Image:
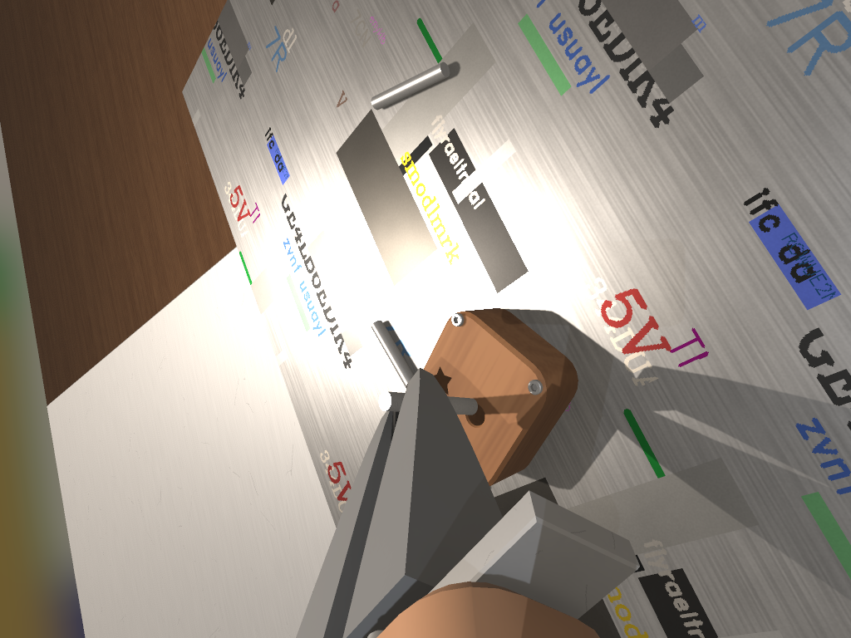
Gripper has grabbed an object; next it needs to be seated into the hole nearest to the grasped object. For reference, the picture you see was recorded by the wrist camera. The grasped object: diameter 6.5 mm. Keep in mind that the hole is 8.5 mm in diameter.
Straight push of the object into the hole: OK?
Not yet. Swing the object's tail end 13° toward the bottom of the picture, pivoting on its tip. Move the object 3.7 mm toward the bottom of the picture. Then push it straight in.
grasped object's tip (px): [471, 406]
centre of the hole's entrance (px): [475, 415]
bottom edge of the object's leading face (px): [472, 414]
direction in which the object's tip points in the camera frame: [0.70, 0.15, 0.70]
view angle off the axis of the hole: 40°
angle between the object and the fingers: 57°
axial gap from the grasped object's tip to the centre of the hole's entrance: 0.9 mm
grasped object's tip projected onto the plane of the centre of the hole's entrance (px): [472, 406]
